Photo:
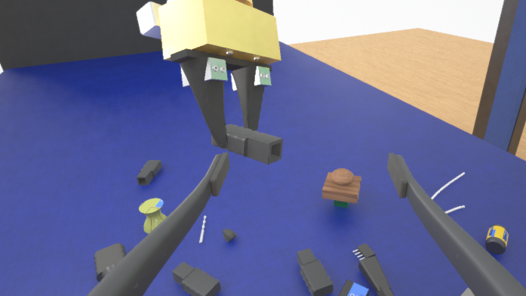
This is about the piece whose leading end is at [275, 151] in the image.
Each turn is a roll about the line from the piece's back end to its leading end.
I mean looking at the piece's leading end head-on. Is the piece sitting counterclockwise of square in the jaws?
yes
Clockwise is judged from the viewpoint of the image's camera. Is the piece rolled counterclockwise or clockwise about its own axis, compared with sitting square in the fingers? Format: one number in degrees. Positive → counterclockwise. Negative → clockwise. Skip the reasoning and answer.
+7
